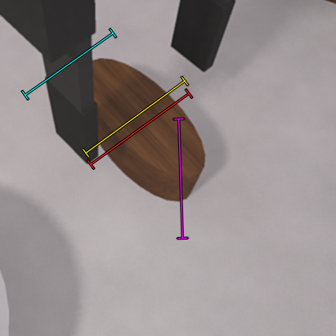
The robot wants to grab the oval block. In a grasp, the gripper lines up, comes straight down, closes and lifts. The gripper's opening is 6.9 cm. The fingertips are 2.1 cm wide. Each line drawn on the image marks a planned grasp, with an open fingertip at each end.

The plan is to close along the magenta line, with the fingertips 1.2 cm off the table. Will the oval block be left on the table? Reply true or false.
true
